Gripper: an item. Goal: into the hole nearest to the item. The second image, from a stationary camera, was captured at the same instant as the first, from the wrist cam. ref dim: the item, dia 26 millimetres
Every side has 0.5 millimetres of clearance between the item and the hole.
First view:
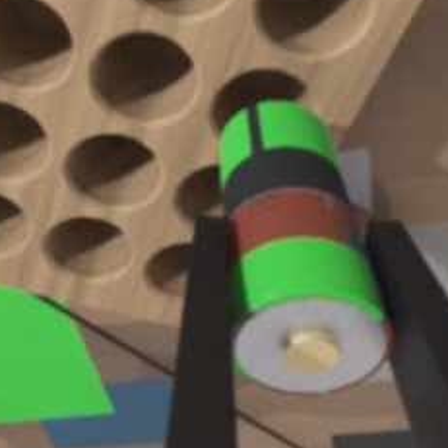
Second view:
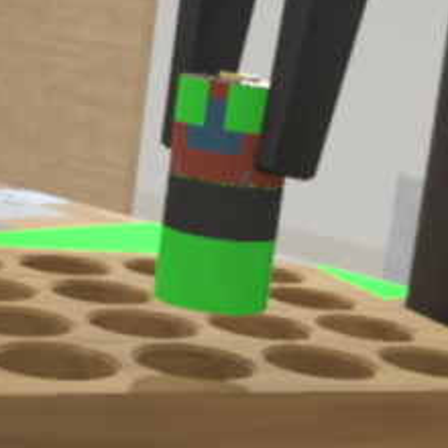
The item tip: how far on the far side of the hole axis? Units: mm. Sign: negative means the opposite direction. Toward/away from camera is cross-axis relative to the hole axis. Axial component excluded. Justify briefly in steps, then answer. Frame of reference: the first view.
The first view: leading end at (274, 145), hole at (264, 115)
The second view: leading end at (209, 301), hole at (194, 360)
Let g be the gap along the axis, d the offset away from the first view's camera, and s the offset to the right in the first view
s ≈ 1.3 mm
In the first view it looks 7.4 mm out along the axis: 0.58 g + 0.81 d - 0.01 s = 7.4
In the second view it looks 13.6 mm out along the axis: 0.97 g - 0.21 d - 0.15 s = 13.6
Solving: g = 14.0 mm, d = -0.9 mm
Answer: -0.9
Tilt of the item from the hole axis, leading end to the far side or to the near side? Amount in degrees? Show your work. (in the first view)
If it were straight, the item would be seen about 39° from end-on
It's seen about 39° from end-on
Its tail end leans 39 - 39 = 0°
Answer: 0°
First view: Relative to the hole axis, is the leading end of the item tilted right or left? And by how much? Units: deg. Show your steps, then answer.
Leading end at (274, 145)
50 mm back along its center line: (309, 348)
If it were straight, that would be at (309, 348)
The difference has a component of 0.0 px right
At about 6.45 px/mm, that's 0.0 / 6.45 = 0.0 mm
Its tail end leans asin(0.0 / 50) = 0° that way
Answer: 0°
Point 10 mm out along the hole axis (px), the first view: (267, 138)
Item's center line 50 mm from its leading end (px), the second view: (239, 80)
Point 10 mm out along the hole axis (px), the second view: (200, 318)
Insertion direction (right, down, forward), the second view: [-0.14, 0.98, 0.16]
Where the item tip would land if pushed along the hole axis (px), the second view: (201, 361)
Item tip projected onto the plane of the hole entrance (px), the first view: (268, 111)
